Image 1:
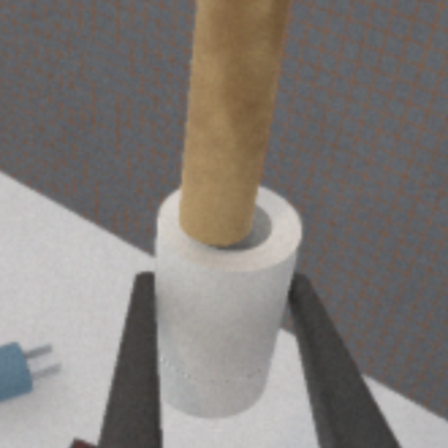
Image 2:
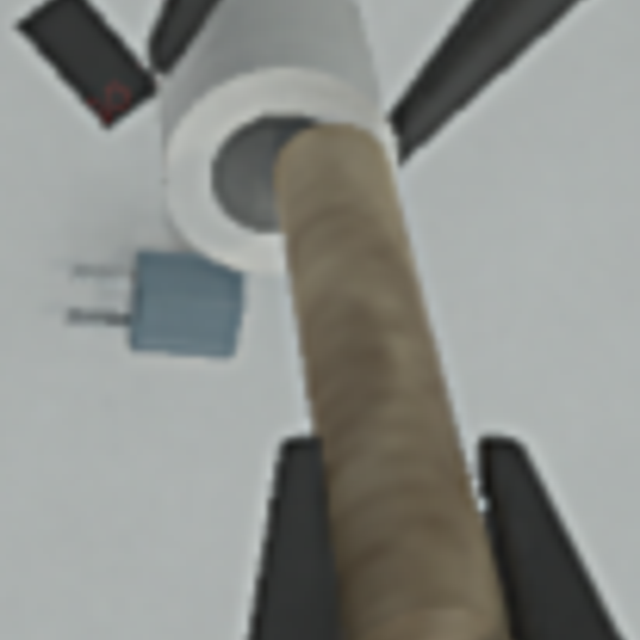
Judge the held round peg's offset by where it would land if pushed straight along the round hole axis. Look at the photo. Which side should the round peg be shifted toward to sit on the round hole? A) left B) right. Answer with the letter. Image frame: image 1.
B
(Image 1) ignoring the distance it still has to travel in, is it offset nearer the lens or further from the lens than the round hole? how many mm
nearer the lens, 5 mm
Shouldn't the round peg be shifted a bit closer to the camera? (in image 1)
No
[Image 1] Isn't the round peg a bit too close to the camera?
Yes
